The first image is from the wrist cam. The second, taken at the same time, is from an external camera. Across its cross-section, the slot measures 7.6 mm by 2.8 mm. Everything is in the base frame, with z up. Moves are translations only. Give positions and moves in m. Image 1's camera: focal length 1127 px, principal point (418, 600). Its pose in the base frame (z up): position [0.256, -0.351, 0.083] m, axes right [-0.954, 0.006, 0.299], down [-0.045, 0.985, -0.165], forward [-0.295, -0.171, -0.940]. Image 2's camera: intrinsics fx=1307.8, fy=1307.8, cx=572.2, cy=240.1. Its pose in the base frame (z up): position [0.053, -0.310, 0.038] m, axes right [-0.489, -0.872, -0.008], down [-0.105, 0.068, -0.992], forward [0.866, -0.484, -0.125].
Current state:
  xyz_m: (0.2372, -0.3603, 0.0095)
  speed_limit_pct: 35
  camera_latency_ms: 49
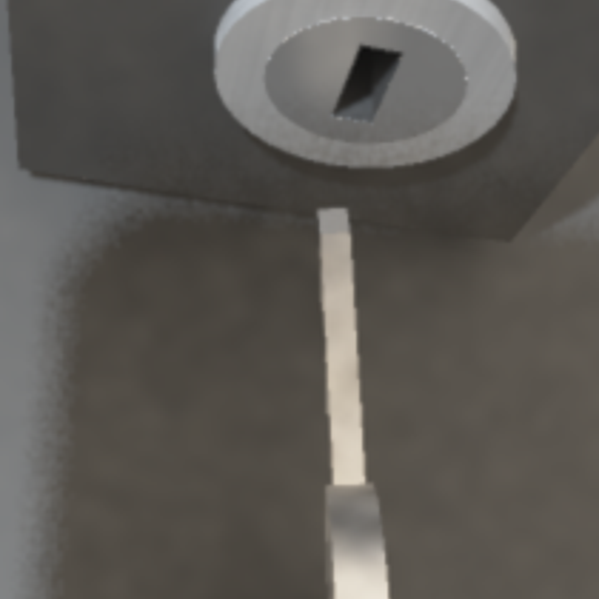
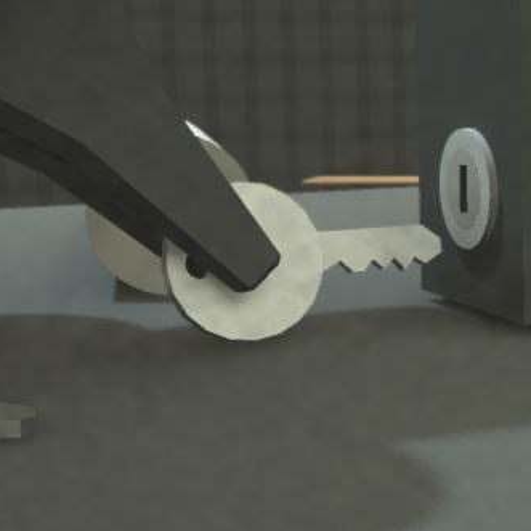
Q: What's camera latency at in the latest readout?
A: 49 ms

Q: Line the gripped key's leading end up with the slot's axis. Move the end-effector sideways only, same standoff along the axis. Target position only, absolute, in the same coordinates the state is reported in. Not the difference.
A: (0.2370, -0.3603, 0.0181)
